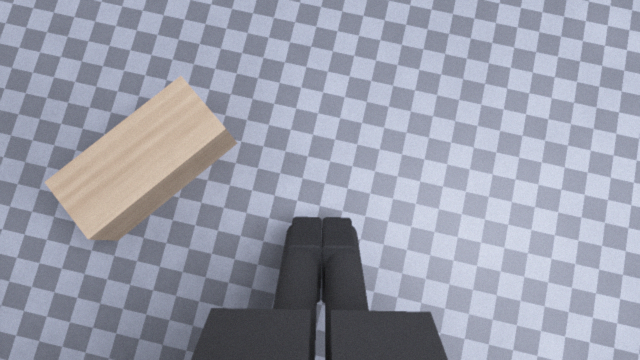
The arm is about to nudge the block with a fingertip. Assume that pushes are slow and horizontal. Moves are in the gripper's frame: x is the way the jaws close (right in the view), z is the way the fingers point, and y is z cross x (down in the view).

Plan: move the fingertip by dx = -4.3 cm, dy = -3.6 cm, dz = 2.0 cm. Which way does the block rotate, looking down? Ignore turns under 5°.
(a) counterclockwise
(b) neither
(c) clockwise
a

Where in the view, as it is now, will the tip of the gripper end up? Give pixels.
(203, 125)
